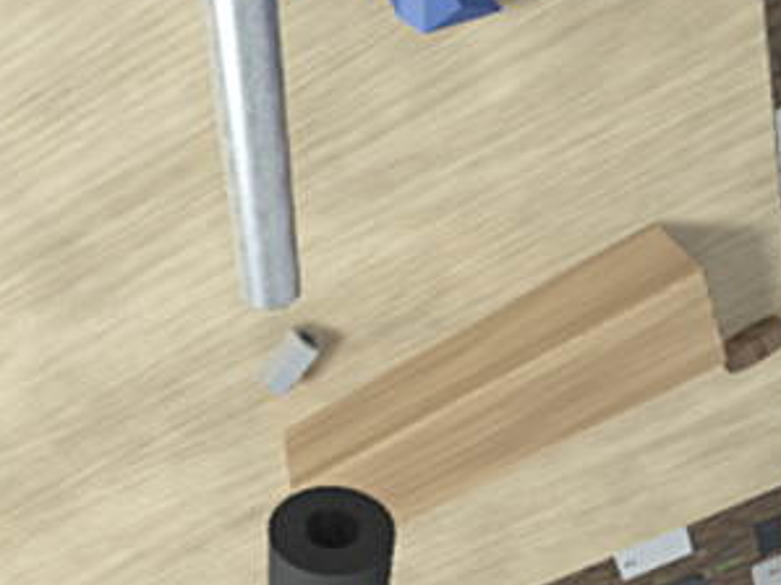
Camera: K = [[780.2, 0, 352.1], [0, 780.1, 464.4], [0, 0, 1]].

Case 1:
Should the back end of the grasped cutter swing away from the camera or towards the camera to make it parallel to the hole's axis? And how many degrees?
away, 1 degree
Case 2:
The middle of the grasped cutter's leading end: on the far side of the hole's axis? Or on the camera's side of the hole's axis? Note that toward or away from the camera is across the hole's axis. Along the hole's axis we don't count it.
far side
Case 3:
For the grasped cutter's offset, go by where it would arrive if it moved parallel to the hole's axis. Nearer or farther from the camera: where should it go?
nearer
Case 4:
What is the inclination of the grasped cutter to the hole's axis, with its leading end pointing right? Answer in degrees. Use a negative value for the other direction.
5
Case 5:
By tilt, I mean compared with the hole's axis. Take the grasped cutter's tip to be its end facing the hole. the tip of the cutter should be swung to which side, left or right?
left
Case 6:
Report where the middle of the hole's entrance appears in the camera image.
(332, 527)
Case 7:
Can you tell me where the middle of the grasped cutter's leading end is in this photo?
(271, 298)
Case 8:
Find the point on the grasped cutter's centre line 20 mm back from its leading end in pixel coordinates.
(249, 86)
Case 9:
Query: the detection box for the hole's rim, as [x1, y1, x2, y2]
[303, 508, 360, 548]
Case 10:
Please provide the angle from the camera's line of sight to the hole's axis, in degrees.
46 degrees
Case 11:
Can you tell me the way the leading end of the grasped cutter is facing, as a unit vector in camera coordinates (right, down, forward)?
[0.03, 0.76, 0.65]
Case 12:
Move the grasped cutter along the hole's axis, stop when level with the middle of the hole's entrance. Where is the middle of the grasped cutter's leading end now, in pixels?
(274, 501)
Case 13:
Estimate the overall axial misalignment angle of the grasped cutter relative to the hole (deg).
5 degrees
